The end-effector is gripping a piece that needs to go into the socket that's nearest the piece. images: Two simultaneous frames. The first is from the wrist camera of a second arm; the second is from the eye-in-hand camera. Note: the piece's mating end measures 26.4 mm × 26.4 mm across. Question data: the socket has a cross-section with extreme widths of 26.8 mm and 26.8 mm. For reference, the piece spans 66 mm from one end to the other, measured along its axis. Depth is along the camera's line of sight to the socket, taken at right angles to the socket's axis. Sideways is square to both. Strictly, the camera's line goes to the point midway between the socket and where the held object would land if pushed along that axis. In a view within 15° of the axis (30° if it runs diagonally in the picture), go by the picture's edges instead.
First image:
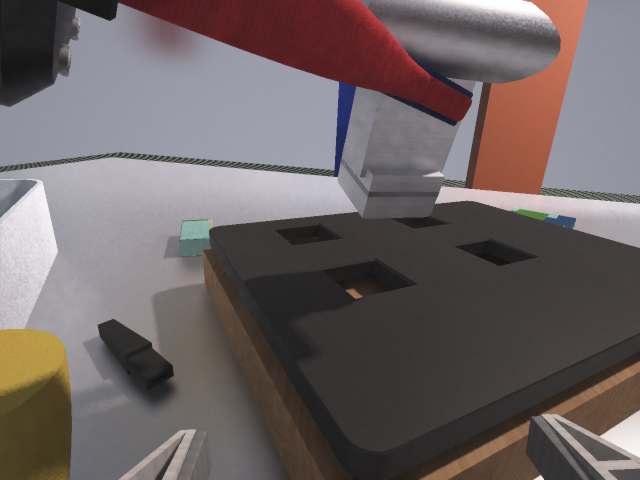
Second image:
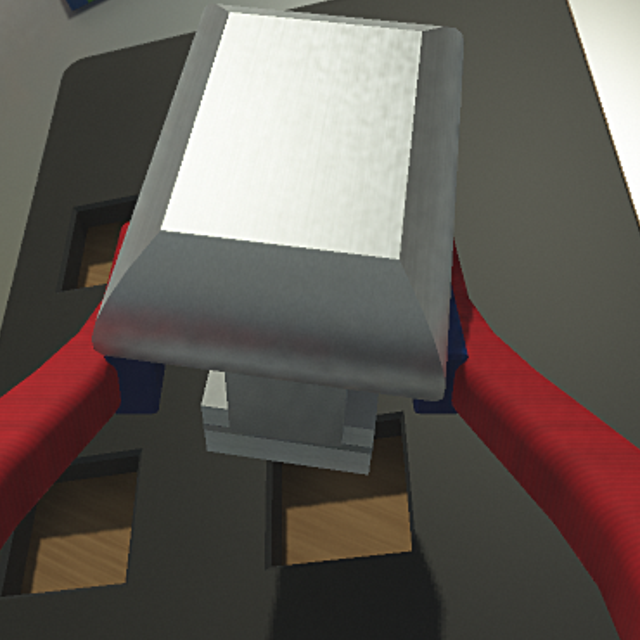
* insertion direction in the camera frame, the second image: [0.28, 0.65, 0.70]
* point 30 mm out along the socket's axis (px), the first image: (373, 202)
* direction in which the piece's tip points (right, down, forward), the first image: [-0.15, 0.81, 0.56]
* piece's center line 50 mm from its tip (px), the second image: (302, 205)
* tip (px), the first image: (380, 199)
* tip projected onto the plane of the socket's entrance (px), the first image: (373, 275)
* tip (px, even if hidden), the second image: (299, 395)
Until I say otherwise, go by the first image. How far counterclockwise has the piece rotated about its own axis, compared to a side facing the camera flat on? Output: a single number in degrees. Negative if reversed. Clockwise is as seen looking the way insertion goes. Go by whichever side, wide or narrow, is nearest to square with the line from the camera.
32
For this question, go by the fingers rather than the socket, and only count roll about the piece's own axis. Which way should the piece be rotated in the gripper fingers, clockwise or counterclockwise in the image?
Counterclockwise
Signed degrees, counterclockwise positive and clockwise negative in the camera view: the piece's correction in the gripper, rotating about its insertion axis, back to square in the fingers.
9°
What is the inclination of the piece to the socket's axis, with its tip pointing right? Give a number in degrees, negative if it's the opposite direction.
-9
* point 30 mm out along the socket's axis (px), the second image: (294, 412)
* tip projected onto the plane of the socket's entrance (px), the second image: (342, 475)
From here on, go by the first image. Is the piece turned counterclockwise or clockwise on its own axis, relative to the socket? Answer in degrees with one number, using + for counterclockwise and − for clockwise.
-9
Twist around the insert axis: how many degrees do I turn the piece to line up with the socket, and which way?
9°, counterclockwise
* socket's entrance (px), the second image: (336, 487)
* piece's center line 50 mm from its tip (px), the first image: (423, 51)
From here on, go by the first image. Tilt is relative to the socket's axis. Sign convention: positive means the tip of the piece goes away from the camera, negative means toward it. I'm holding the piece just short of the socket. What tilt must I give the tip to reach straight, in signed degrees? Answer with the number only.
-14
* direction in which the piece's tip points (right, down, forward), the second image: [0.00, 0.67, 0.74]
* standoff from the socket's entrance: 31.3 mm
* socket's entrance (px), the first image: (366, 275)
